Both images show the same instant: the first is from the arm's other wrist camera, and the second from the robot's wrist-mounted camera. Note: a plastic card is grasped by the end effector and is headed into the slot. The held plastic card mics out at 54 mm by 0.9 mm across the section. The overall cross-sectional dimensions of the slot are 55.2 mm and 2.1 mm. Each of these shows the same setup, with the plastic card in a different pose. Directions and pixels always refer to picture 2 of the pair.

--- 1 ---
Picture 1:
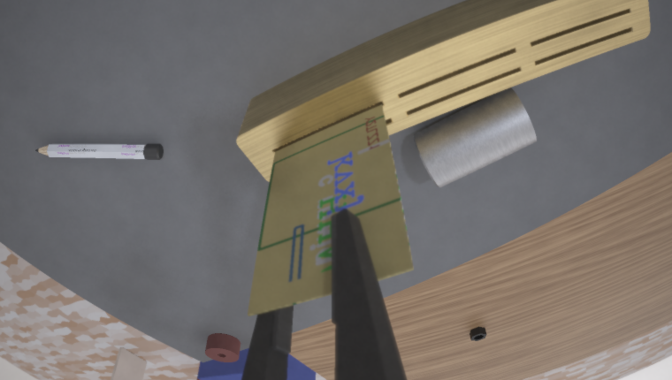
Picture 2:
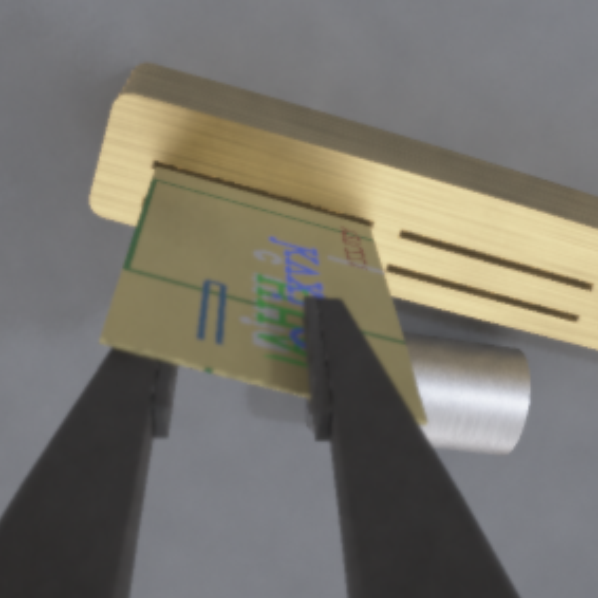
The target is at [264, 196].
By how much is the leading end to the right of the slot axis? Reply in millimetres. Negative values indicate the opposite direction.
0
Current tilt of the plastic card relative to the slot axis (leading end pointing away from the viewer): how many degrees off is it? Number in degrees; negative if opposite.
0
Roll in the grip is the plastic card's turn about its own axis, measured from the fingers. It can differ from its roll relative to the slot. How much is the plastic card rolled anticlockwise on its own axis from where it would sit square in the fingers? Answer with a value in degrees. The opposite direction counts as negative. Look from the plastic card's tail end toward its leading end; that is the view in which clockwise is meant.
-15
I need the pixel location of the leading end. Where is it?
[263, 198]
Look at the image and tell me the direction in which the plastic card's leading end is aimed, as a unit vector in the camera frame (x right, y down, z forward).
[0.02, -0.35, 0.94]
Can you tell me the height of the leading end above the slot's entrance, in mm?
0

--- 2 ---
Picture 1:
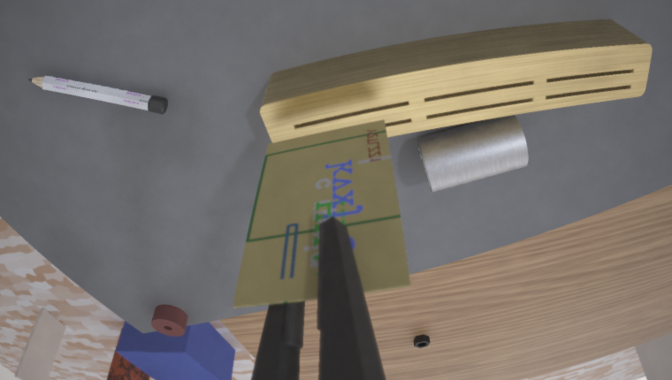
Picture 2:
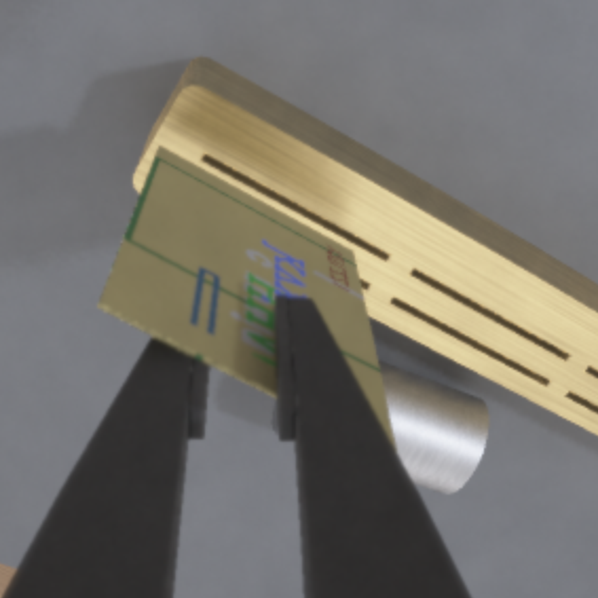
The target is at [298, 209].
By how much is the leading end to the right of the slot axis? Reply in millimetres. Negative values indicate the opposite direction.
-10
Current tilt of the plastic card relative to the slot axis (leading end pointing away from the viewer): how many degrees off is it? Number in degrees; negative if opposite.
1
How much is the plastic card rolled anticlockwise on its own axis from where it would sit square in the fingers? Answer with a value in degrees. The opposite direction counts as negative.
-29
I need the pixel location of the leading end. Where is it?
[257, 200]
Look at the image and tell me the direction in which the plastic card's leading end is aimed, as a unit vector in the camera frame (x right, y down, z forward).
[0.03, -0.34, 0.94]
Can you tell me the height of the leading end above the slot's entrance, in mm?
10

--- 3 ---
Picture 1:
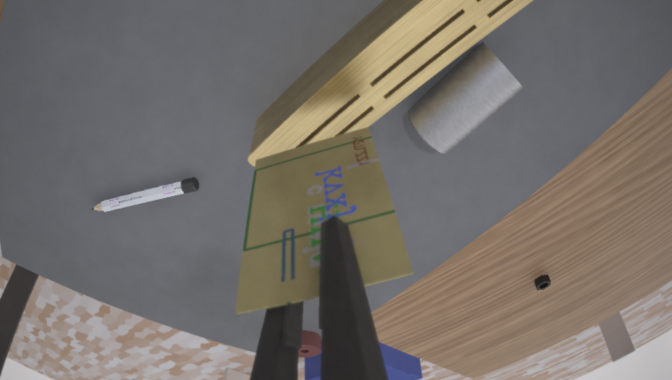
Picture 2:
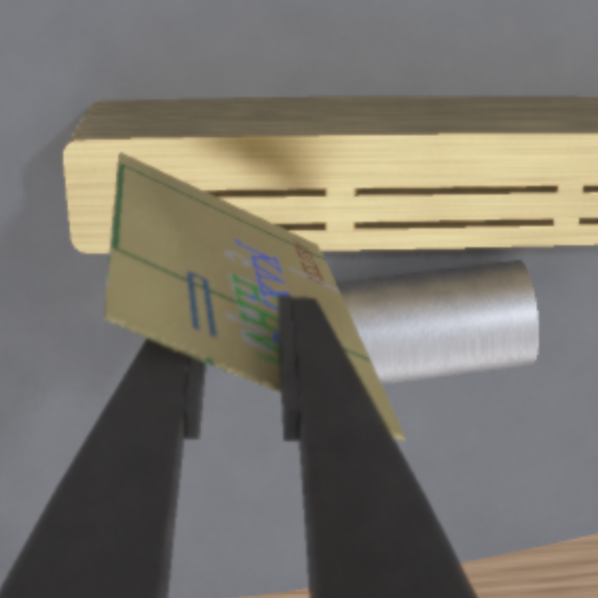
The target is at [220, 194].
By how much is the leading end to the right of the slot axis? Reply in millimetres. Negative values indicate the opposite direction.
0
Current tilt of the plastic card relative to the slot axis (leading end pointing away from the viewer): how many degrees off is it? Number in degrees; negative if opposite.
3
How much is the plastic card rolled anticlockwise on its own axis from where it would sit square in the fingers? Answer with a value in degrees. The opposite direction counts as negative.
-27
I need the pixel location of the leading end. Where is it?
[220, 200]
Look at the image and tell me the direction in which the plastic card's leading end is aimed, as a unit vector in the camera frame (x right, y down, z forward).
[-0.09, -0.34, 0.94]
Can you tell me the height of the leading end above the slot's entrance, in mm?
17

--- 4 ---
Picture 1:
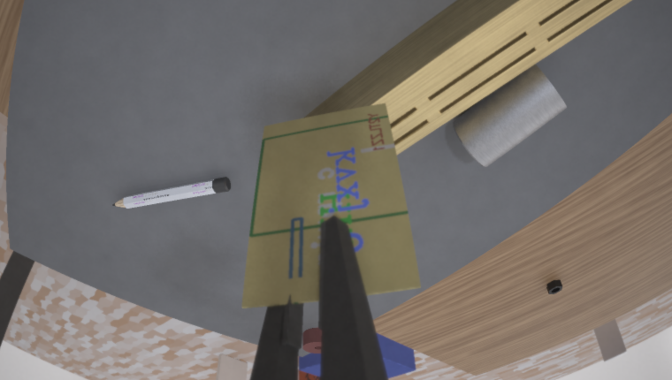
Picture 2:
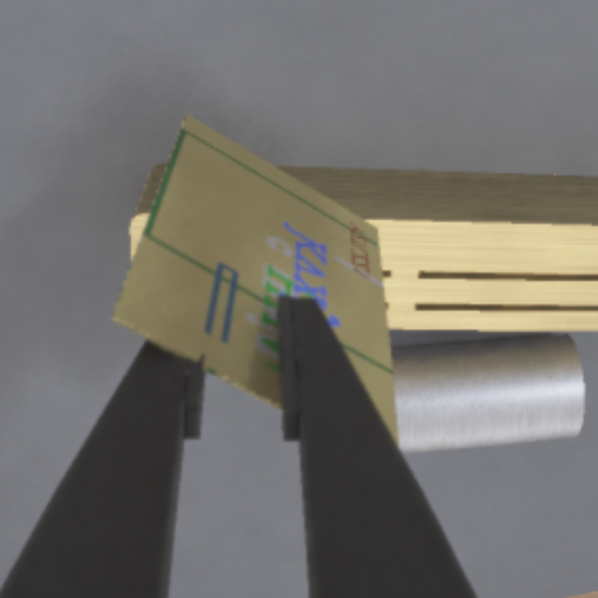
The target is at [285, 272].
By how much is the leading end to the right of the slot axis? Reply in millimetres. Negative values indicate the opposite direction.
-1
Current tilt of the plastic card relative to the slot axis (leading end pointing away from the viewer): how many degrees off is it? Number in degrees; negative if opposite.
-3
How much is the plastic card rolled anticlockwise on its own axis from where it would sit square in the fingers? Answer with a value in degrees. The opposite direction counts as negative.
-31
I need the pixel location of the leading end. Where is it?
[283, 173]
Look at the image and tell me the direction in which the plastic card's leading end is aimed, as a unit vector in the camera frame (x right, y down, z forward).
[0.08, -0.44, 0.89]
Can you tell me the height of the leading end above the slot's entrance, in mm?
10

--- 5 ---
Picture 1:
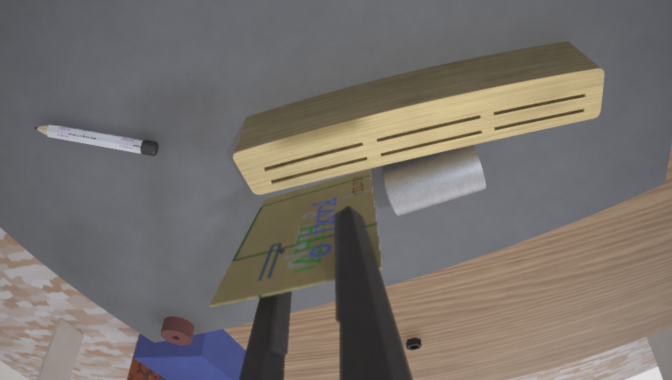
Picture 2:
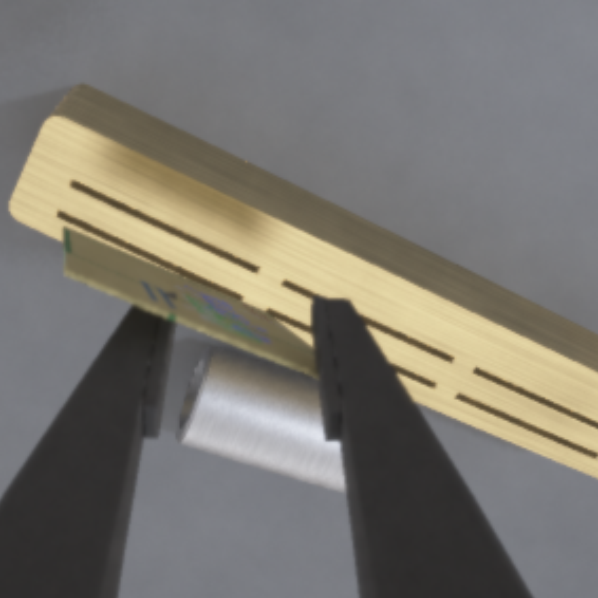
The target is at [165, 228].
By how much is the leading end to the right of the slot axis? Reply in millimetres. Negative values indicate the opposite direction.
2
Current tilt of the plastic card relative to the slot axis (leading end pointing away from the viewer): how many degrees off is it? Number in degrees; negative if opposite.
20
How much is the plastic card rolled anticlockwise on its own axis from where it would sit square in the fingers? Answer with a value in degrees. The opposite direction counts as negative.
-23
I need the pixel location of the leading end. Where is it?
[164, 270]
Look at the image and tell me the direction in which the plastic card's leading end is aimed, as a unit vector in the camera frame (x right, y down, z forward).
[-0.19, -0.06, 0.98]
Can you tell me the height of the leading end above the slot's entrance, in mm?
22

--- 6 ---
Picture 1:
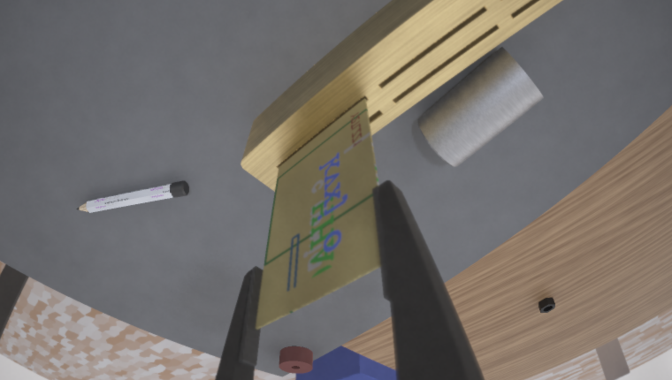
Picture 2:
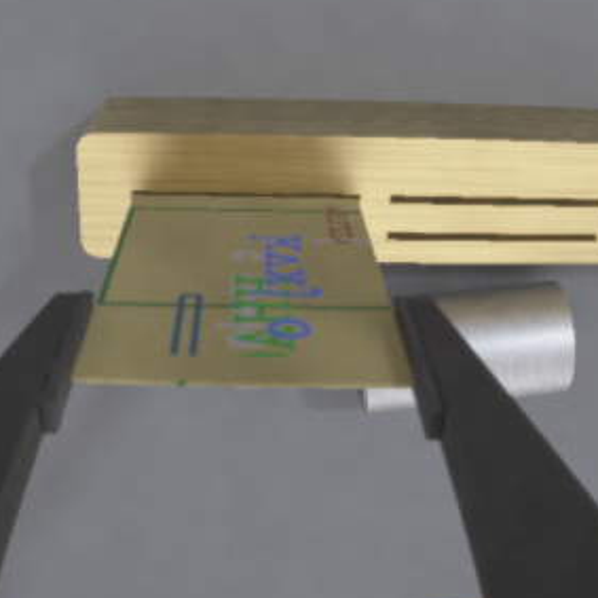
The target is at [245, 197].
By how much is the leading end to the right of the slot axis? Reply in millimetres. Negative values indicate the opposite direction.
0
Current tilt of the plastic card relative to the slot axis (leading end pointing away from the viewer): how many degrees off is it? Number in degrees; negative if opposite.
0
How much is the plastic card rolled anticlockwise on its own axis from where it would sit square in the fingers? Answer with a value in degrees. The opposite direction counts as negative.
0
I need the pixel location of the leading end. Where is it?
[245, 198]
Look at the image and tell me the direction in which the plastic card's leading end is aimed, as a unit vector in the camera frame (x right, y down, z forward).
[0.01, -0.35, 0.94]
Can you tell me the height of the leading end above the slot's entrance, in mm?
0
